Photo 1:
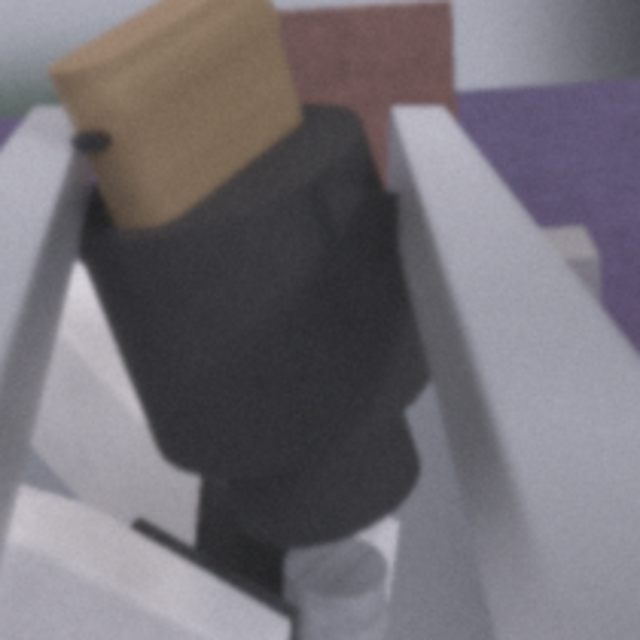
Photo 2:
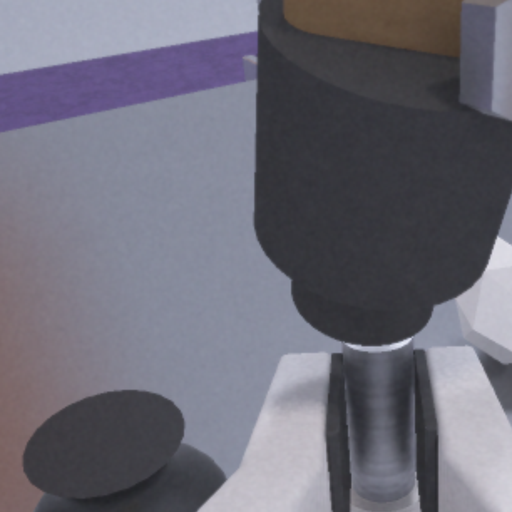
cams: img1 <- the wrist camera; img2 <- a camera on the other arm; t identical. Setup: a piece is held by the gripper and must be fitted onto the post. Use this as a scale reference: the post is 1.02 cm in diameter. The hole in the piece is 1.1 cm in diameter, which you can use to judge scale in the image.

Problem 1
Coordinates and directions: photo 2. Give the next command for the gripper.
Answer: Swing the piece's rear end 10 degrees left and 16 degrees to the far side, pivoting on its leading end. Move the piece 1.6 mm right and 1.9 mm to the far side. Then slide it straight on.
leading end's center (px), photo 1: (330, 489)
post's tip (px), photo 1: (336, 565)
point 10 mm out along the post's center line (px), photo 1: (338, 476)
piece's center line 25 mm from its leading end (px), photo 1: (248, 265)
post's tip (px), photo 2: (377, 332)
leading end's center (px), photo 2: (363, 294)
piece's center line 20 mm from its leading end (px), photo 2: (386, 165)
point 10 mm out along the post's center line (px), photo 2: (374, 266)
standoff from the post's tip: 6.9 mm
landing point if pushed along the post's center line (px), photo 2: (366, 340)
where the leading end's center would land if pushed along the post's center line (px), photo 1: (328, 550)
